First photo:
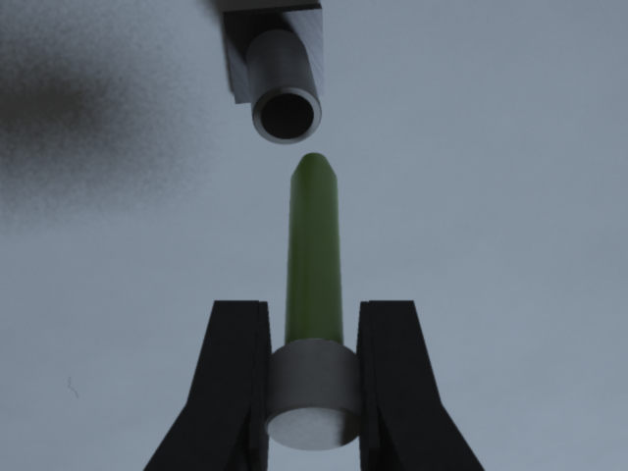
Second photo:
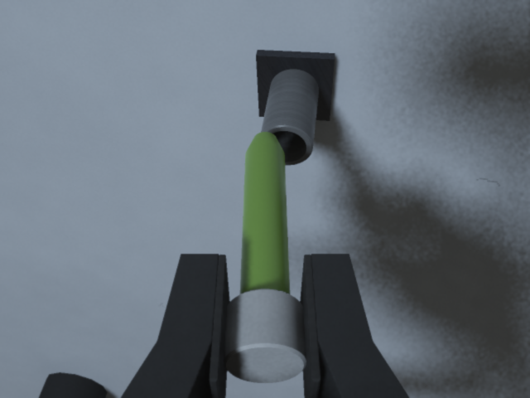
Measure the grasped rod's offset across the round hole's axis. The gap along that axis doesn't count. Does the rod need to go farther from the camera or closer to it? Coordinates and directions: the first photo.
Closer to the camera, by 9 mm.

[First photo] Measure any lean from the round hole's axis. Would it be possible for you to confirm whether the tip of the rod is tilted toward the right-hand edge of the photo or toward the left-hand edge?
It is tilted toward the right-hand edge.

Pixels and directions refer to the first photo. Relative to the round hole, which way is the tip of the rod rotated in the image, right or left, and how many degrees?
Right, 8 degrees

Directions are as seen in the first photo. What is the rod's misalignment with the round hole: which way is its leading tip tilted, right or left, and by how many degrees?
Right, 8 degrees

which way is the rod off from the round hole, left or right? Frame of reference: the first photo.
right
